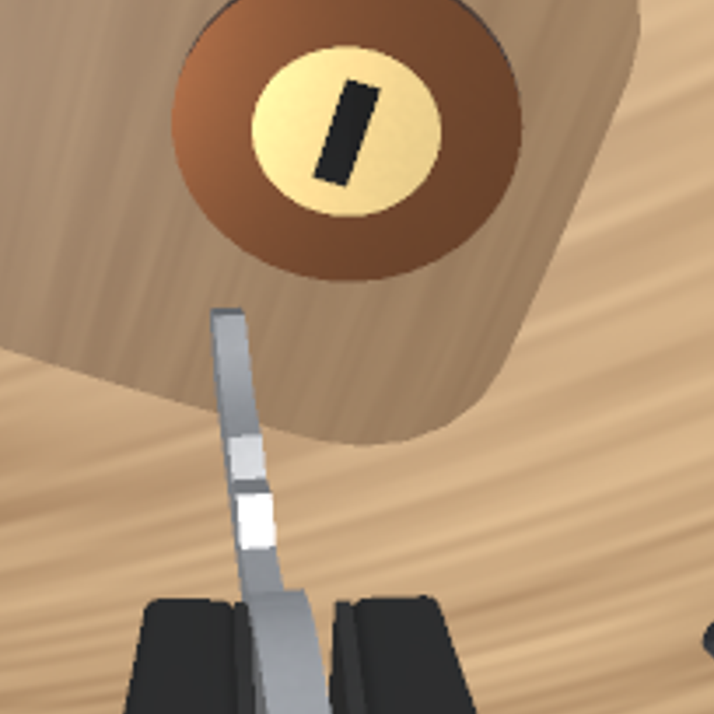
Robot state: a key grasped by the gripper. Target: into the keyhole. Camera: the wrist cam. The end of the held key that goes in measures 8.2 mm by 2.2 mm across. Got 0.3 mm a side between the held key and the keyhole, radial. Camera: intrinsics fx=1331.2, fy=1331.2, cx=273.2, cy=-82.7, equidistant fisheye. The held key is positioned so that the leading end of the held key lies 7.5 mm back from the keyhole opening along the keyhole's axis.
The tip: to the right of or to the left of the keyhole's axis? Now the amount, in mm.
left, 7.0 mm
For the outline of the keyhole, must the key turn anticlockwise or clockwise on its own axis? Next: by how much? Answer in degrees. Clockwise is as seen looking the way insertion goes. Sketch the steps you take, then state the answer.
Across its tip, its midline runs from (210, 319) to (239, 317)
Matched to the keyhole, that would run from (211, 317) to (239, 320)
So it's rolled about 15° anticlockwise
Answer: clockwise, 15°
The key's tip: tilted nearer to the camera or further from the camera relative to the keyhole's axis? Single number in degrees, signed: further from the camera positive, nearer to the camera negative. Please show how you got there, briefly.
If it were straight, the key would be seen about 35° from end-on
It's seen about 49° from end-on
Its back end leans 49 - 35 = 14° further from the camera, so its tip points nearer to the camera
Answer: -14
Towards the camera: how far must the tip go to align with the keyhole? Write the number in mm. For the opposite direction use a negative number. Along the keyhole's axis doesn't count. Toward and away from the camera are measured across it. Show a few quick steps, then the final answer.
Tip at (225, 318), keyhole at (346, 133)
Gap along the axis ≈ 7.5 mm
Pushed straight in, it lands at (235, 266)
Its miss has a component of 147.0 px further from the camera
Scale that way ≈ 11.18 px/mm
Offset = 147.0 / 11.18 = 13.1 mm
Answer: 13.1
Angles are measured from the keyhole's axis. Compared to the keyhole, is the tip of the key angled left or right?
Left.
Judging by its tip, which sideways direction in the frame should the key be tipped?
Right
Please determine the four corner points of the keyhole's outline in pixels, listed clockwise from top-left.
(346, 78), (381, 88), (346, 187), (312, 177)
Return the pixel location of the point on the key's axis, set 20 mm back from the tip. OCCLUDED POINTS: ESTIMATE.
(256, 544)
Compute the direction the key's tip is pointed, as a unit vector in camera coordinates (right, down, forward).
[-0.12, -0.52, 0.84]
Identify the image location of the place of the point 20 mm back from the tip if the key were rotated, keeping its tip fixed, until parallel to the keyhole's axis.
(189, 494)
